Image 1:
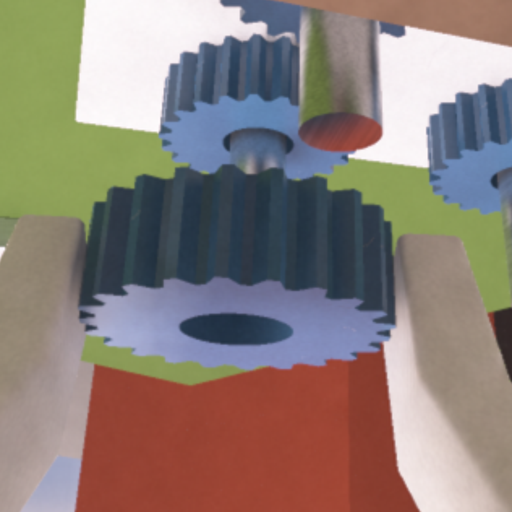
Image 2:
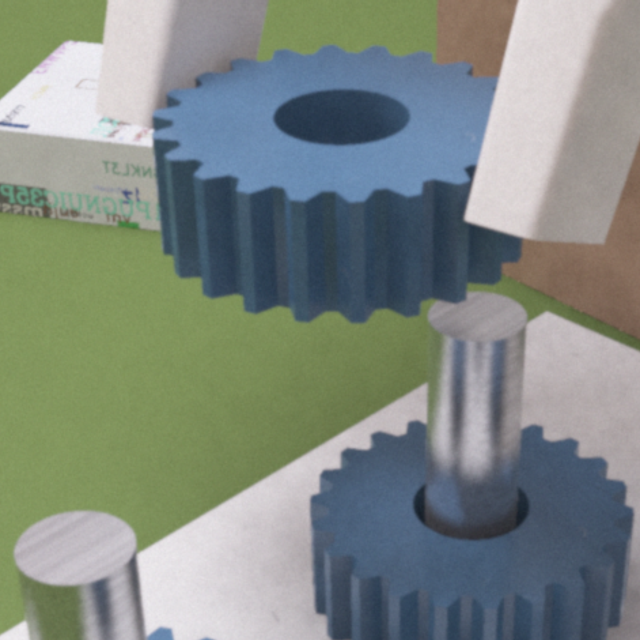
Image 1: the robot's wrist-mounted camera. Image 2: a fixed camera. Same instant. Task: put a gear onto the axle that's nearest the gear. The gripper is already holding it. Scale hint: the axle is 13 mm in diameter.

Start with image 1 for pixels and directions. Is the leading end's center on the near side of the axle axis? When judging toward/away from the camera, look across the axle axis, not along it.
no
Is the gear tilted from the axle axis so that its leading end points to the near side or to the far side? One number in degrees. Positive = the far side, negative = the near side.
0
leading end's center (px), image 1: (241, 229)
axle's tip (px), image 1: (340, 133)
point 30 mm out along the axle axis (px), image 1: (342, 331)
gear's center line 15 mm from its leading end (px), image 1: (236, 327)
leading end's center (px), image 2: (344, 231)
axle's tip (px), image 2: (477, 316)
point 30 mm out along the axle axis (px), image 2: (484, 98)
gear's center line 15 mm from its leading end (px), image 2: (341, 119)
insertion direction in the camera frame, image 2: [0.00, 0.80, 0.60]
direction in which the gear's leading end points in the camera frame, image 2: [0.00, 0.80, 0.60]
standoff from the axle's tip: 12.5 mm
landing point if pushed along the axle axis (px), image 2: (346, 317)
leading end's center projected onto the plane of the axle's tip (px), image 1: (245, 156)
